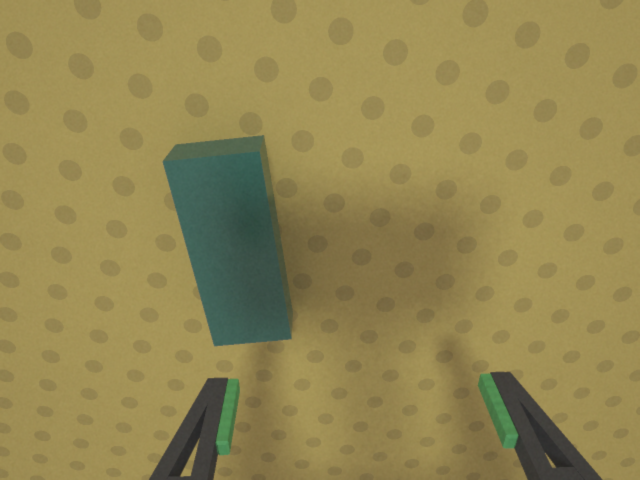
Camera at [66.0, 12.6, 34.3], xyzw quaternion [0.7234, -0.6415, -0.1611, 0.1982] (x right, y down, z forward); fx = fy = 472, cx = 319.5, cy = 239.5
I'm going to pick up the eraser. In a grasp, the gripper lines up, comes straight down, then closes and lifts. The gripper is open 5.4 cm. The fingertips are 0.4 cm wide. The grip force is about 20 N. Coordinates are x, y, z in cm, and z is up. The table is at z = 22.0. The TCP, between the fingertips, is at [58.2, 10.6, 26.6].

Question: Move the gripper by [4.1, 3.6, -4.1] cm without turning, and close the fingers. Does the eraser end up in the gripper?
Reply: No.

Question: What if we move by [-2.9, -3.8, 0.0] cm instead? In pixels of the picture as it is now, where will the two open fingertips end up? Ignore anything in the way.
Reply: [380, 474] and [585, 469]

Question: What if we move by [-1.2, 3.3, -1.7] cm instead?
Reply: [122, 357] and [326, 353]

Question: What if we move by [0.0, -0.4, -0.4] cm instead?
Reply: [258, 373] and [489, 368]

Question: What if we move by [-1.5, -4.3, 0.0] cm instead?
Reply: [410, 439] and [626, 434]
